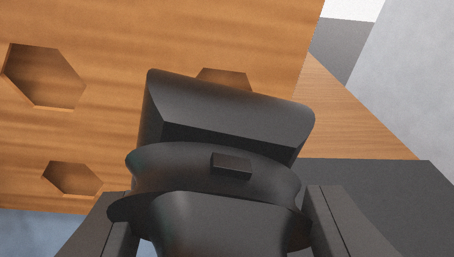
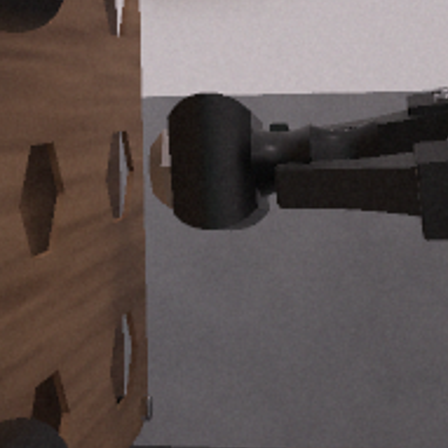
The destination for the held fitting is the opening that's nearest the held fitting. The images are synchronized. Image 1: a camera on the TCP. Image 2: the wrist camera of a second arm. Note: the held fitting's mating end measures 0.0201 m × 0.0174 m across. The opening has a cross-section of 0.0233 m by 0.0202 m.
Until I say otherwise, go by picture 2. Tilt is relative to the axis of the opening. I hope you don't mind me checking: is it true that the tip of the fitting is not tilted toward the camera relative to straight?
No

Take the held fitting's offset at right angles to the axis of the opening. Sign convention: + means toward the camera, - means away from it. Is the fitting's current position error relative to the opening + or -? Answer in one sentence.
The error is +.

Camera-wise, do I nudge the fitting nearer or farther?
farther

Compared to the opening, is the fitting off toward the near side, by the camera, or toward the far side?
Toward the near side, 1.7 mm.

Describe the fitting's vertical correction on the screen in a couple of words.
Move it down

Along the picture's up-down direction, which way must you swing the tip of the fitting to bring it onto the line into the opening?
Upward

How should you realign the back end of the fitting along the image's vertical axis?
Tilt it down
